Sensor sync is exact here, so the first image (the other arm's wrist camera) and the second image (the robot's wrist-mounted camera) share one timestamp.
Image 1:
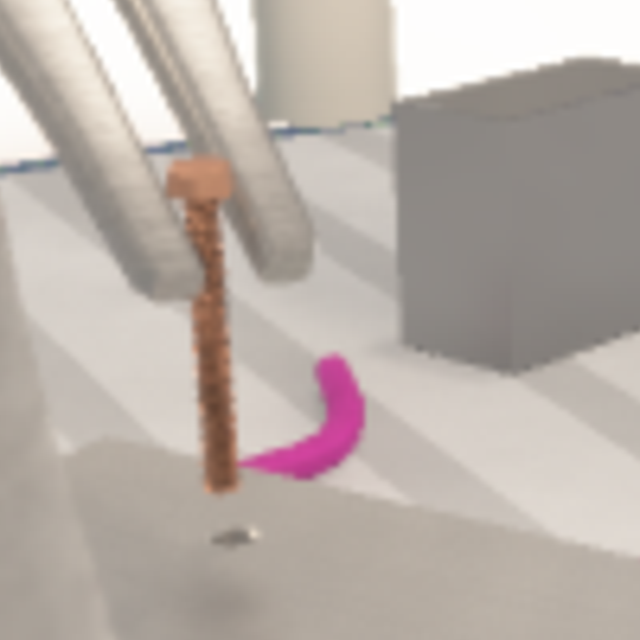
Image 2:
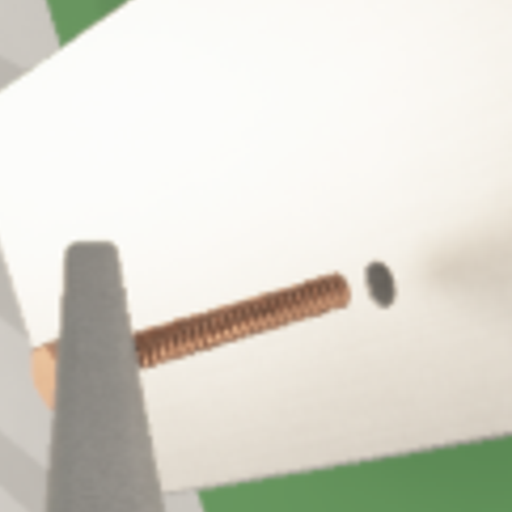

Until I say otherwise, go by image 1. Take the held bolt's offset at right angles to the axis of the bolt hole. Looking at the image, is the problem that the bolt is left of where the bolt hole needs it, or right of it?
It's left of it.
